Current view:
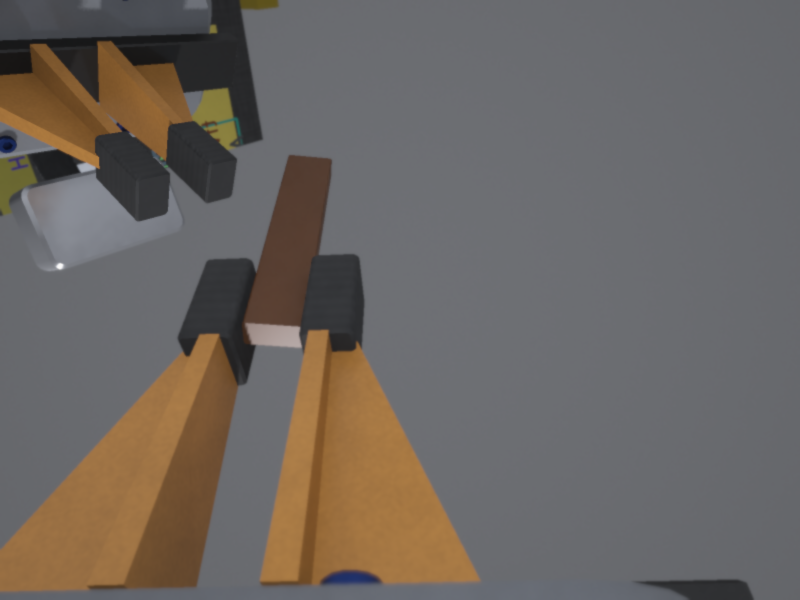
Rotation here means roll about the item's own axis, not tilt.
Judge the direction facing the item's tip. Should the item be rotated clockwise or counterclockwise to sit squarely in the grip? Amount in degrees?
clockwise, 9°

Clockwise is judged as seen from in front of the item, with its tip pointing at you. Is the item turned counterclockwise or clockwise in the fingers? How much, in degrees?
counterclockwise, 9°

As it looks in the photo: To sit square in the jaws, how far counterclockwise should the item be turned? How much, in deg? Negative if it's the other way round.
+9

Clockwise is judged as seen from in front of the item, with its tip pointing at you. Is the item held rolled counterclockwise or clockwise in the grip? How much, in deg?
counterclockwise, 9°
